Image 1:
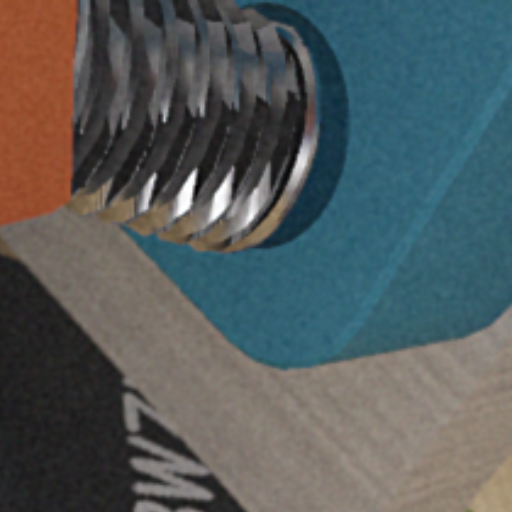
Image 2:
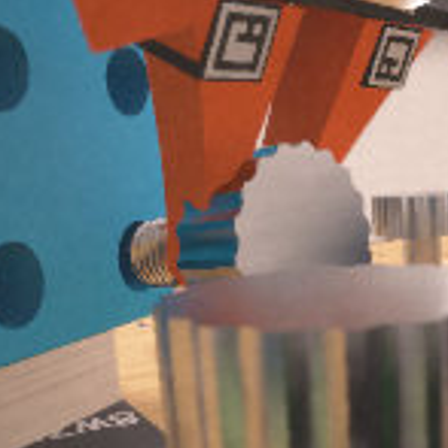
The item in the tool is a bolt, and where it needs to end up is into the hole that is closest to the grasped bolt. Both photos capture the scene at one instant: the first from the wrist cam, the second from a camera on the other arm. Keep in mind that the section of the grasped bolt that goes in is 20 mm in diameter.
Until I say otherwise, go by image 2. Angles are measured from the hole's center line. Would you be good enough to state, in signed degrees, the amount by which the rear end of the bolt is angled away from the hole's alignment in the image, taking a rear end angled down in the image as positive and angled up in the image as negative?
-2.3°
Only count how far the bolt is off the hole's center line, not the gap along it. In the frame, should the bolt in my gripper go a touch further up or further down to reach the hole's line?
down
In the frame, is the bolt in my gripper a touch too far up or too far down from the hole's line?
up
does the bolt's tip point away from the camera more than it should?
yes
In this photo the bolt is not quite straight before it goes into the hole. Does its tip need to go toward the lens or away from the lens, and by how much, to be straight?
Toward the lens, 18.8°
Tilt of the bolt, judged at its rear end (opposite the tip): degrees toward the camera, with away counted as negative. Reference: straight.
18.8°
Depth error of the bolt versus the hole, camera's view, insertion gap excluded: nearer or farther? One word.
farther
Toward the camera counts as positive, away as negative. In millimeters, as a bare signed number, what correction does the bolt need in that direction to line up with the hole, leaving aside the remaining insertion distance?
3
